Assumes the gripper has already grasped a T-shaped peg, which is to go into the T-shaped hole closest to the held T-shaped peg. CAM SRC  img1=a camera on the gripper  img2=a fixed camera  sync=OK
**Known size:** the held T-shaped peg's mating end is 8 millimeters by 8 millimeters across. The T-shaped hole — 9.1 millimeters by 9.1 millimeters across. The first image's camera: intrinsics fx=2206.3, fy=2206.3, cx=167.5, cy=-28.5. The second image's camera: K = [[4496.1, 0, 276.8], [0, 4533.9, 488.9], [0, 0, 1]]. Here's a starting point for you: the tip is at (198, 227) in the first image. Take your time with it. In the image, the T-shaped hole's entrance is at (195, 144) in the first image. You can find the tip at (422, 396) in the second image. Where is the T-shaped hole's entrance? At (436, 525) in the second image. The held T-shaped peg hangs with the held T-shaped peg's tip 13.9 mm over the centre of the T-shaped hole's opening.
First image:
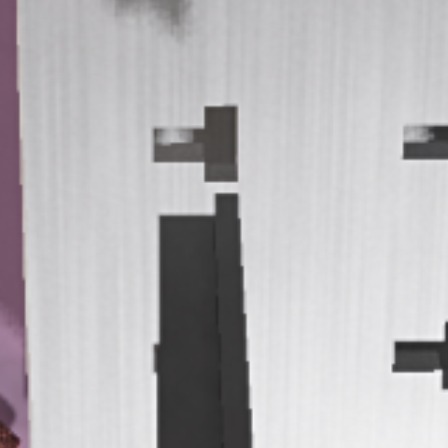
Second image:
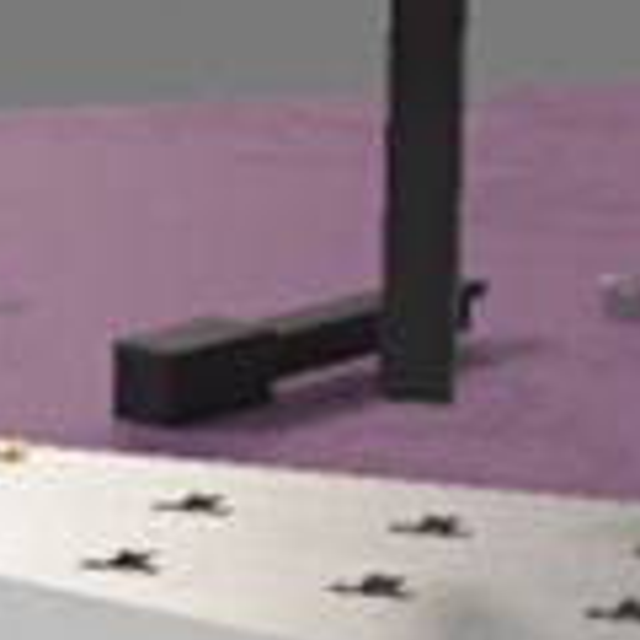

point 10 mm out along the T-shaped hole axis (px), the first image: (197, 190)
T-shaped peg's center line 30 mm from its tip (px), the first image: (202, 401)
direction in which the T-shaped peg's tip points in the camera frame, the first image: [0.00, -0.40, 0.91]
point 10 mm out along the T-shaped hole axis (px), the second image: (440, 434)
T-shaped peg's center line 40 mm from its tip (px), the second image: (434, 20)
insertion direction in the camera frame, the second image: [-0.03, 0.97, 0.23]
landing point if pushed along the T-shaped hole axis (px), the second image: (417, 523)
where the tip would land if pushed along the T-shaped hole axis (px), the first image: (194, 162)
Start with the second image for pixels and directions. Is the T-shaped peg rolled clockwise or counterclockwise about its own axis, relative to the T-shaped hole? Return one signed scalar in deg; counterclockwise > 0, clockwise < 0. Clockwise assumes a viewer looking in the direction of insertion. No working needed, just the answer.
0
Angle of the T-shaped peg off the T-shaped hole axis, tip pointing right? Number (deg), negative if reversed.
0
